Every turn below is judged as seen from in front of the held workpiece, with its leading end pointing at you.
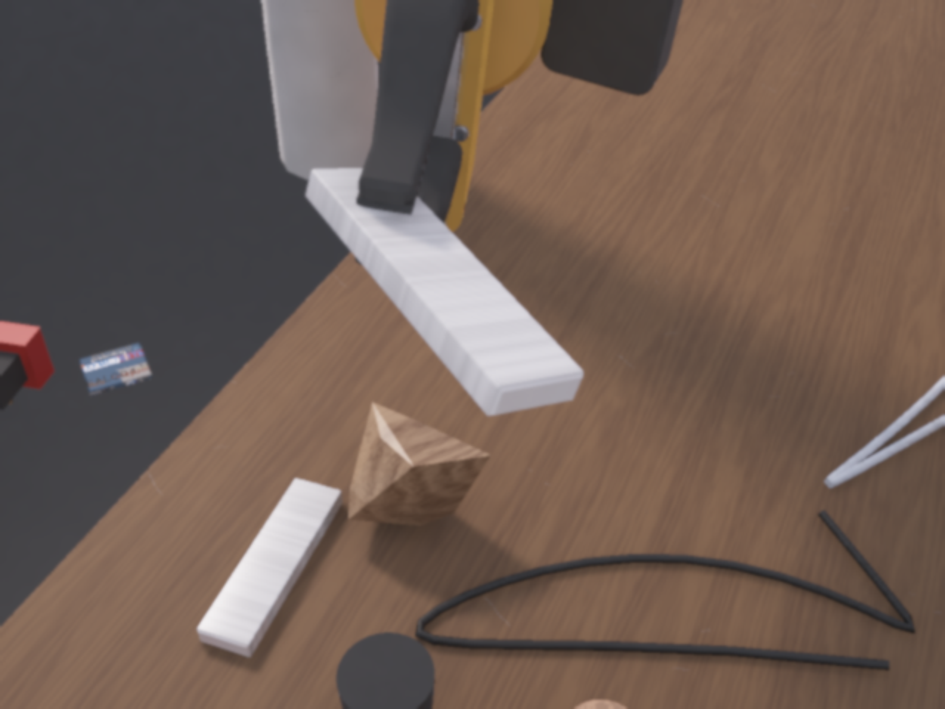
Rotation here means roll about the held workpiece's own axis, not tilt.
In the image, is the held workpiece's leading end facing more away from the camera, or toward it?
Toward

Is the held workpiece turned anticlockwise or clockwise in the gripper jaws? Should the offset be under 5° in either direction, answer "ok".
Clockwise
